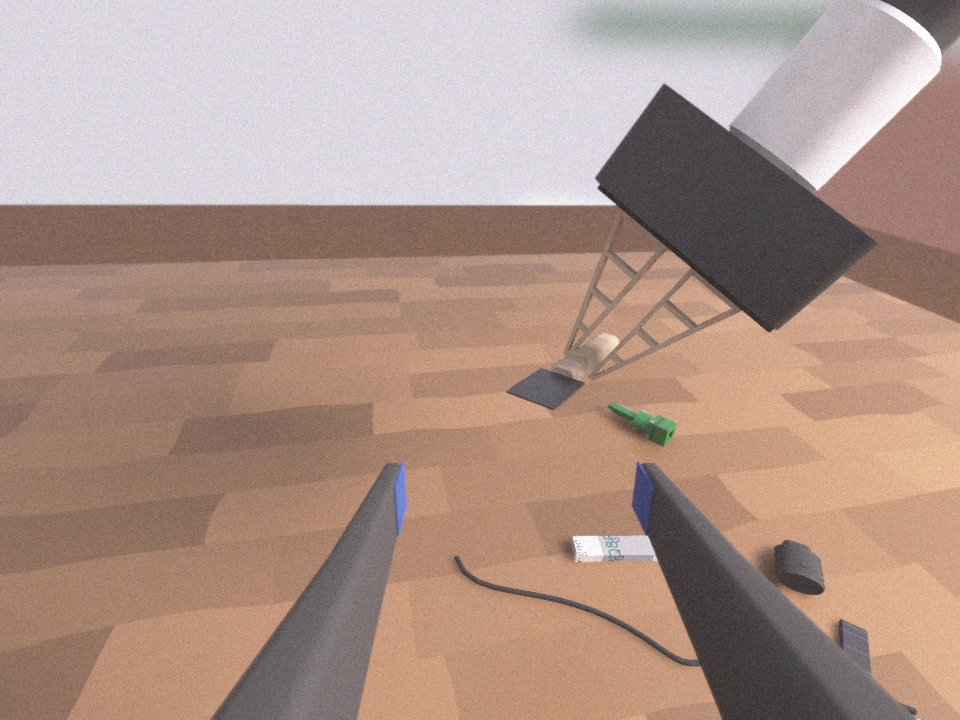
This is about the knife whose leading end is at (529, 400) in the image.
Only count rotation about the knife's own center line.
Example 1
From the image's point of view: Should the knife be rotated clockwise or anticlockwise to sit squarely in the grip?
clockwise
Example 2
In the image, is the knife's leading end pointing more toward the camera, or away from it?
toward
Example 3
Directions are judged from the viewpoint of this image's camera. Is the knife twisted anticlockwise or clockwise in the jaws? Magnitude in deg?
anticlockwise, 28°
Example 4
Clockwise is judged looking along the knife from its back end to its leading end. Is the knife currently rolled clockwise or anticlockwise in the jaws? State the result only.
clockwise
